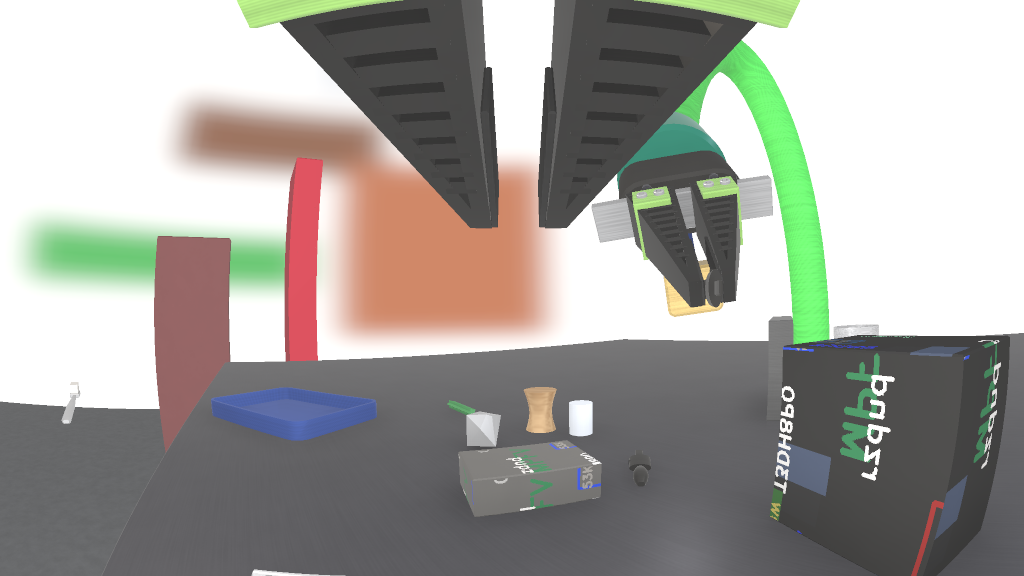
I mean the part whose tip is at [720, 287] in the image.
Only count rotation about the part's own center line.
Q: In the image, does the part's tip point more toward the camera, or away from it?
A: toward
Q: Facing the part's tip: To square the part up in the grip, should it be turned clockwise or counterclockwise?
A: counterclockwise
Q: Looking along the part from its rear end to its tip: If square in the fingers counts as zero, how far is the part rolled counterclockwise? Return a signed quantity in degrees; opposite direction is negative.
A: 7
